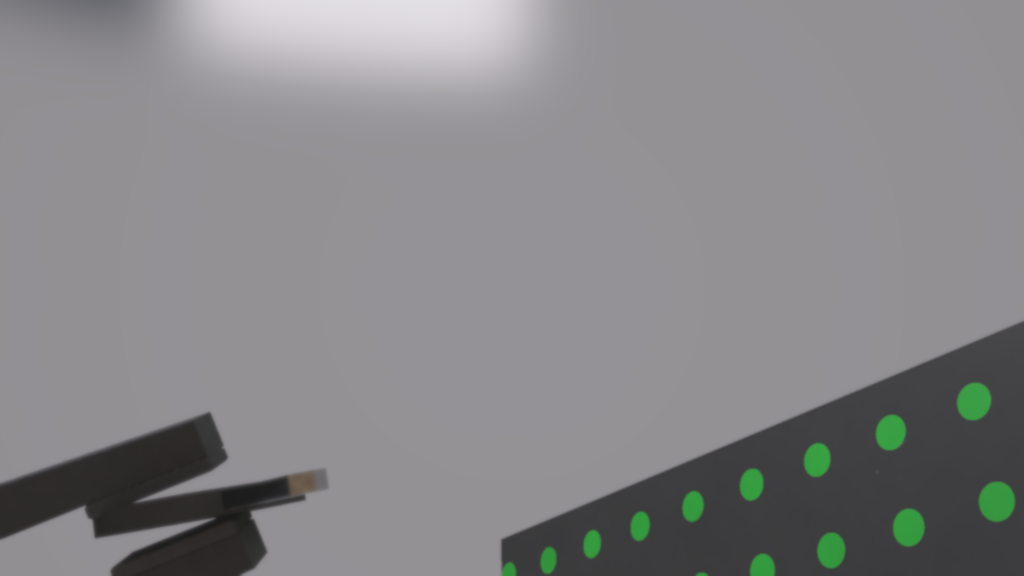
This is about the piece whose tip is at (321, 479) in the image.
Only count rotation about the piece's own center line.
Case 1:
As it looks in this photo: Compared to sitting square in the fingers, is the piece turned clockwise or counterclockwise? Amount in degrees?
16 deg clockwise
